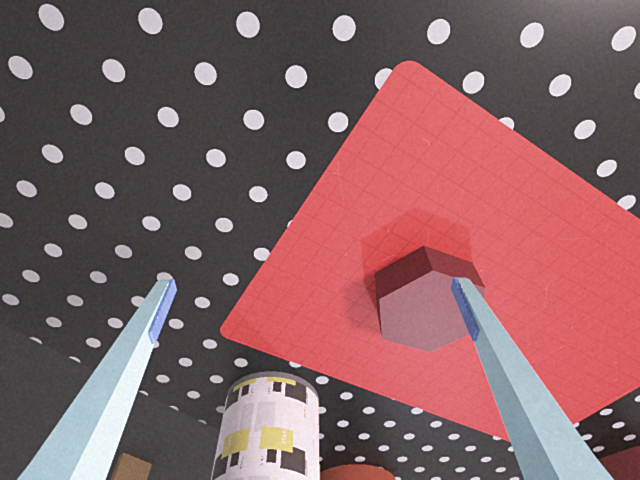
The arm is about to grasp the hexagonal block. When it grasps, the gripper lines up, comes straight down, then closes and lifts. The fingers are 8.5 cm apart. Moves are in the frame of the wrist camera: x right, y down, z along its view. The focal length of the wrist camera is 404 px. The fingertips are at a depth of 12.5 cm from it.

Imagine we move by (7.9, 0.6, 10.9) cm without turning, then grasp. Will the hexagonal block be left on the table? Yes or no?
Yes
